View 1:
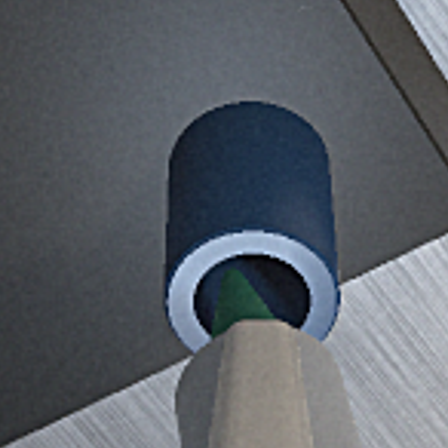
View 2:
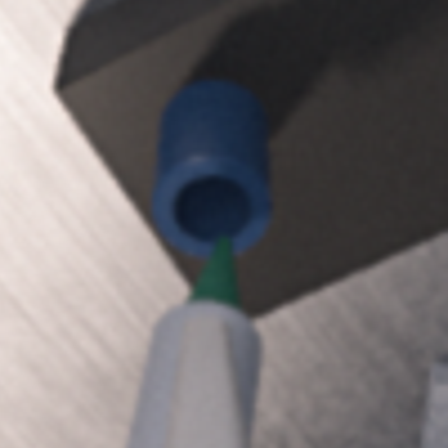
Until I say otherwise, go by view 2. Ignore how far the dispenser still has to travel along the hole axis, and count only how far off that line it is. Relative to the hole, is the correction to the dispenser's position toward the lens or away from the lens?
Toward the lens
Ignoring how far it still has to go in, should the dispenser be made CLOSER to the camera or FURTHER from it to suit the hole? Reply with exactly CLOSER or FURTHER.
CLOSER
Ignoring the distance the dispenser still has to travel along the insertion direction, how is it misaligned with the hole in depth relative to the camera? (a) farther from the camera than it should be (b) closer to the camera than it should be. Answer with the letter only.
a
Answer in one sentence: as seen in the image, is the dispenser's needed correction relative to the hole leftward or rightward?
Its needed correction is leftward.
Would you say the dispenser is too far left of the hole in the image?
No
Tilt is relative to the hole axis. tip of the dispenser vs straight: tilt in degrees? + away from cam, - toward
-5.9°
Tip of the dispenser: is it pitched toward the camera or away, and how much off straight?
Toward, 5.9°
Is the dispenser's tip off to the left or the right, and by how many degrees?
The right, 6.1°
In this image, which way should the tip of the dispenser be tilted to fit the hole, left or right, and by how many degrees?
Left, 6.1 degrees
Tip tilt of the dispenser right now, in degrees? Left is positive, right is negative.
-6.1°
